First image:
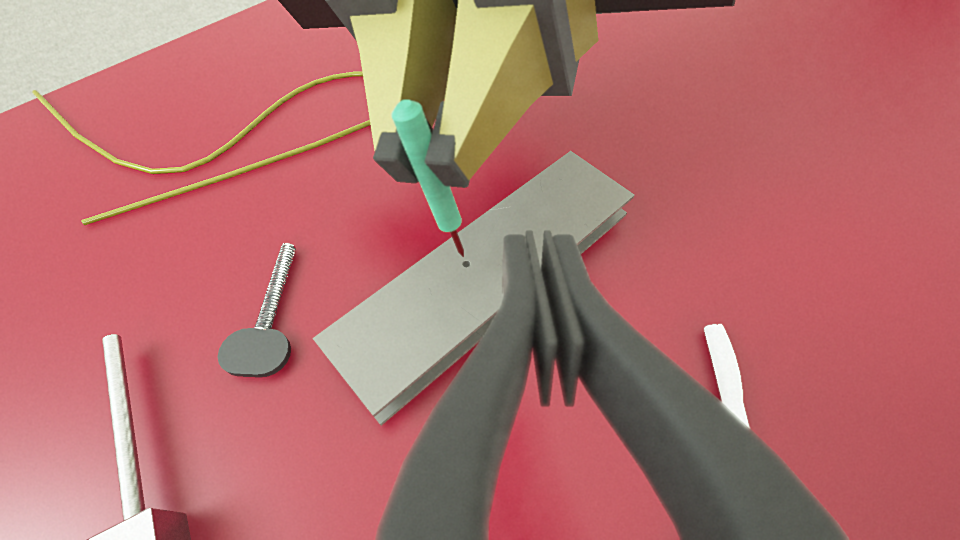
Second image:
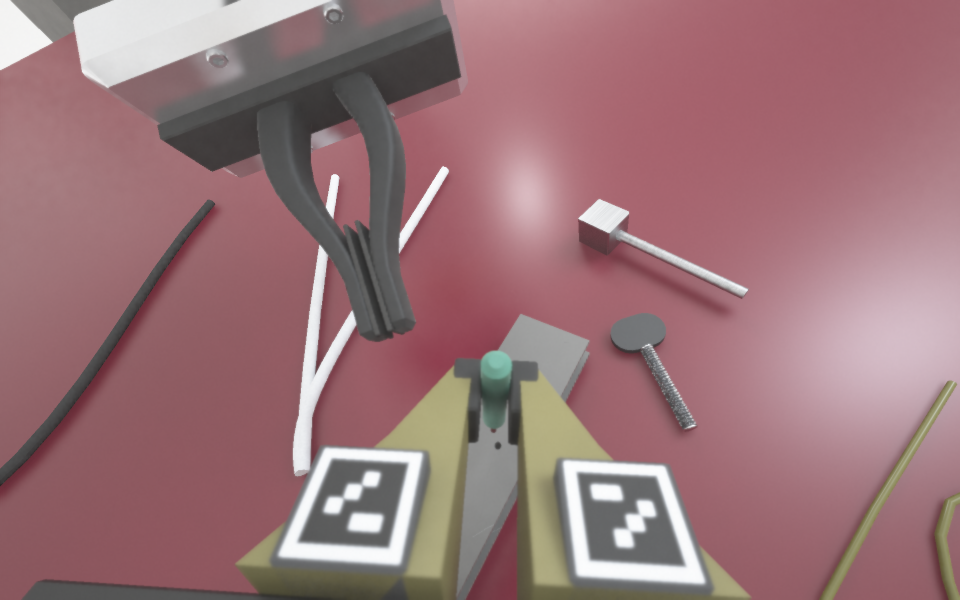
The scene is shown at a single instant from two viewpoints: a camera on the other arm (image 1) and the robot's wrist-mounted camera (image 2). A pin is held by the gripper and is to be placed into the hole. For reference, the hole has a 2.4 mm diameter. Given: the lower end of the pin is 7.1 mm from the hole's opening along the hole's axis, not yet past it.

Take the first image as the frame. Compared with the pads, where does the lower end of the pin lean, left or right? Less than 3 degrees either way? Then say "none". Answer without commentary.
none
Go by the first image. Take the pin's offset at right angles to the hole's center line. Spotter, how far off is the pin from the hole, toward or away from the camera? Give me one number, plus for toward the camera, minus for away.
+2 mm
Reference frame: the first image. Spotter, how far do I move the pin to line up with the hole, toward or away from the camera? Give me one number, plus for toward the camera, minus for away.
-2 mm
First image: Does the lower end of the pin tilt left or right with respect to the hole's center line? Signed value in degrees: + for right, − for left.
12
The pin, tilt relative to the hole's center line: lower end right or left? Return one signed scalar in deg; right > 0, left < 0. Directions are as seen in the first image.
12
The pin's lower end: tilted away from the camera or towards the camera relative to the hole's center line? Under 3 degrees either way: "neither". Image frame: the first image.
towards
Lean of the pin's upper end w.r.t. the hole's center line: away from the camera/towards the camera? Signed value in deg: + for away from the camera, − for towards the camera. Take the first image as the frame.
5
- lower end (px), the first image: (463, 257)
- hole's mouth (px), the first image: (466, 263)
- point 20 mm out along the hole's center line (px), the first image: (464, 224)
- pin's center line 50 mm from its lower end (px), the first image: (408, 116)
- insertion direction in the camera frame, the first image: [0.00, 0.53, 0.85]
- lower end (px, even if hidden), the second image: (493, 432)
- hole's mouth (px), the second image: (497, 445)
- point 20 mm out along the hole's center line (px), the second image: (484, 427)
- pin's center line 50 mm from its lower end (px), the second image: (496, 366)
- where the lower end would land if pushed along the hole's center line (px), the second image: (497, 438)
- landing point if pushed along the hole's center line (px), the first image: (464, 269)
